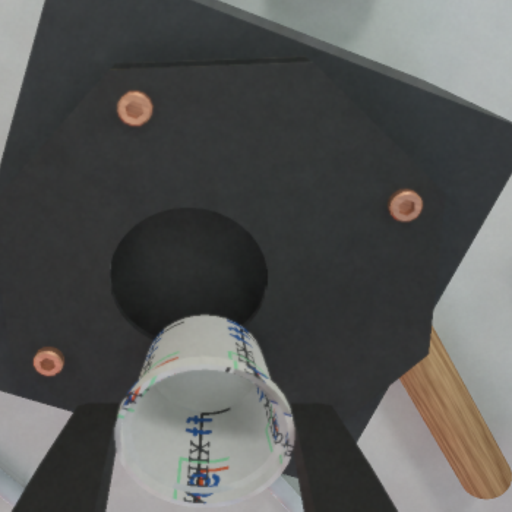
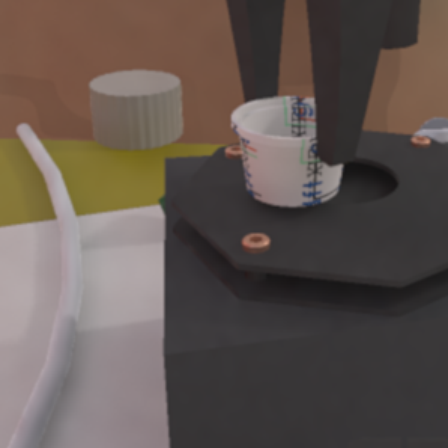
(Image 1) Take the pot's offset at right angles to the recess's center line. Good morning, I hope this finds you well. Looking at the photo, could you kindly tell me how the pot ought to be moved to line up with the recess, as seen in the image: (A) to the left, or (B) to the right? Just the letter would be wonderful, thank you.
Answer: A
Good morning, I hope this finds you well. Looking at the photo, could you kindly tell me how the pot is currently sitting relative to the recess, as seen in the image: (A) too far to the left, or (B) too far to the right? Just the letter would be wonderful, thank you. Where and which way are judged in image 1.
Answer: B
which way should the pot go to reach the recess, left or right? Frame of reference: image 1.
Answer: left
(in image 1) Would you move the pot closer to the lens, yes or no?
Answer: Yes
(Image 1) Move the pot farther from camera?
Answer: No
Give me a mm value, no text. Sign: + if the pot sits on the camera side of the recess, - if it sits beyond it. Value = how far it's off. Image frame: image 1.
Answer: -17
